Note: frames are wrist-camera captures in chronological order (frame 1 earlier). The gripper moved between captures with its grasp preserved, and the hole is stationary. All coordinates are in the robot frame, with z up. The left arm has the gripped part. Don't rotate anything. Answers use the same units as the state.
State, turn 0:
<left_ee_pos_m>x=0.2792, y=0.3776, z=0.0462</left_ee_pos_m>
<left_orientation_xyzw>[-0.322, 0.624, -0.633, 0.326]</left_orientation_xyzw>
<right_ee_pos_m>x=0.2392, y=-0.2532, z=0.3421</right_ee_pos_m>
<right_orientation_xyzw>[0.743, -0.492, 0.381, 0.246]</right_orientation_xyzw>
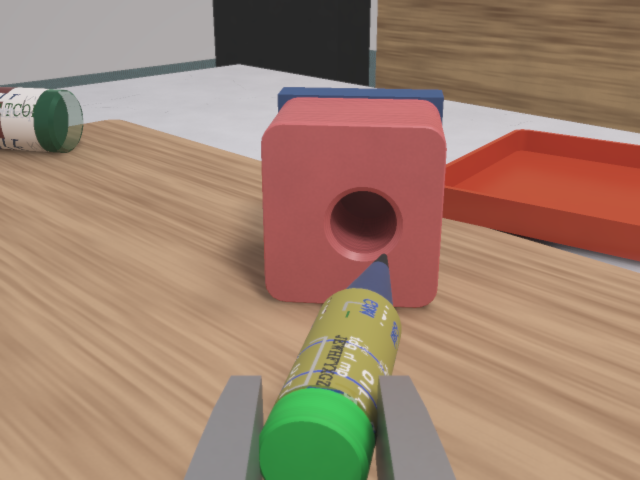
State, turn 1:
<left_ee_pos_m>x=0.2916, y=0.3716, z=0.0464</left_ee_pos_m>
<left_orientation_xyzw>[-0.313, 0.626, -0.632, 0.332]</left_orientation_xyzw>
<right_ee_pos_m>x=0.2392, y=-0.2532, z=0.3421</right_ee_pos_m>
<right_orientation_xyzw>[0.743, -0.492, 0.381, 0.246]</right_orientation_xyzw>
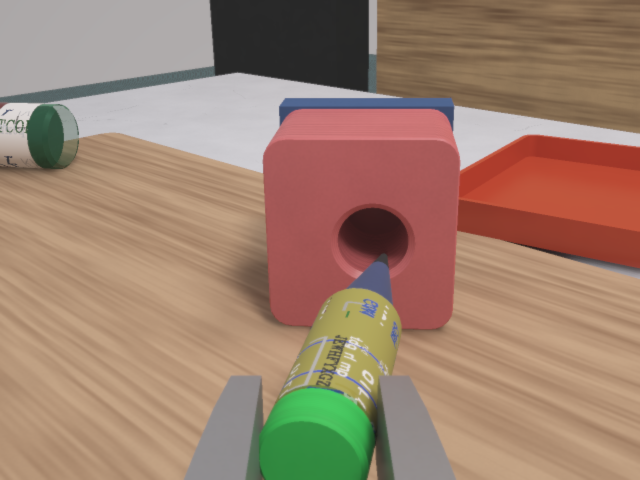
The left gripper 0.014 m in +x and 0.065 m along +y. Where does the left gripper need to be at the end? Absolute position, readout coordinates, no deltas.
x=0.3056, y=0.4366, z=0.0464
